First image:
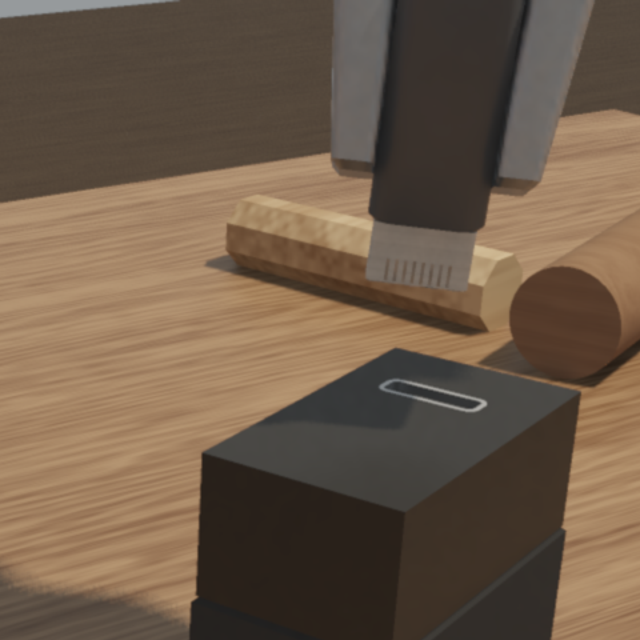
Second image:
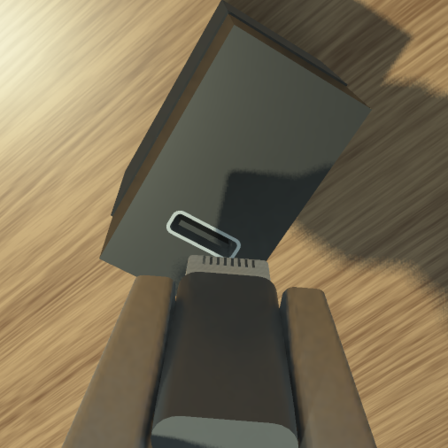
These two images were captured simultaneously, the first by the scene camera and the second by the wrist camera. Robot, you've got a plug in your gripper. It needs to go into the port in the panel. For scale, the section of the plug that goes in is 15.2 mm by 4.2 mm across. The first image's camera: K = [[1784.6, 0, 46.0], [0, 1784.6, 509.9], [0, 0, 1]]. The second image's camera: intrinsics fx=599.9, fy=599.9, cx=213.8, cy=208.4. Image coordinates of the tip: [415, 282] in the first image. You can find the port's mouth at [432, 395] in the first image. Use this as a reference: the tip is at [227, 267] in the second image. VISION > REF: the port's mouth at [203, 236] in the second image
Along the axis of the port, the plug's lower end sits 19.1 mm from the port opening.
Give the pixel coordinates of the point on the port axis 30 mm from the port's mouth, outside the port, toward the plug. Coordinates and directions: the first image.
[451, 208]
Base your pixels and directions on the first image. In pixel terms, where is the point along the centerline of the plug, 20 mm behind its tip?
[436, 153]
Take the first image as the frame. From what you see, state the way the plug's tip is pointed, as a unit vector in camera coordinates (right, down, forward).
[-0.05, 0.87, 0.48]
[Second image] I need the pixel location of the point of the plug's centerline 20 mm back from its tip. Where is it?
[226, 320]
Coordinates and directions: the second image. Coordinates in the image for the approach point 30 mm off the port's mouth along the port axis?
[205, 310]
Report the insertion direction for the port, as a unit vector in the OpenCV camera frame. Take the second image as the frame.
[-0.03, -0.39, 0.92]
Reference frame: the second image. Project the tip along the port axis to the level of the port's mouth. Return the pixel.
[223, 225]
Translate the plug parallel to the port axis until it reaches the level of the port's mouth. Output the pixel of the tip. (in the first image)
[404, 399]
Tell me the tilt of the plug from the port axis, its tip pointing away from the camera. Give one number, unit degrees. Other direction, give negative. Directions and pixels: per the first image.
3
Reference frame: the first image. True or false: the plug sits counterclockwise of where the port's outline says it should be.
True.
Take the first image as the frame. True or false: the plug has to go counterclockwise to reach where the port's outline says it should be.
False.
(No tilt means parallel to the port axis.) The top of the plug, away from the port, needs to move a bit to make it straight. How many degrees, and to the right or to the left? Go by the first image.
4° to the left
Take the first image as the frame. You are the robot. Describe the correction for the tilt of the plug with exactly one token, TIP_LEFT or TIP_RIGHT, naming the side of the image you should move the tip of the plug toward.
TIP_RIGHT
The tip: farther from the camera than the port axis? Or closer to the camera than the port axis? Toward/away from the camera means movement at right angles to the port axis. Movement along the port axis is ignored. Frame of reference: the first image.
closer
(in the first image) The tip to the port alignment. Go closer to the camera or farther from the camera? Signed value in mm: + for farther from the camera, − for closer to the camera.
3
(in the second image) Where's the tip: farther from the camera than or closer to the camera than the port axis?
closer
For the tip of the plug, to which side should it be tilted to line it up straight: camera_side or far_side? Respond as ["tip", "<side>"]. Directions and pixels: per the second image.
["tip", "camera_side"]
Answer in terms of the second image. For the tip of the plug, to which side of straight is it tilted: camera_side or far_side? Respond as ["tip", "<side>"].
["tip", "far_side"]
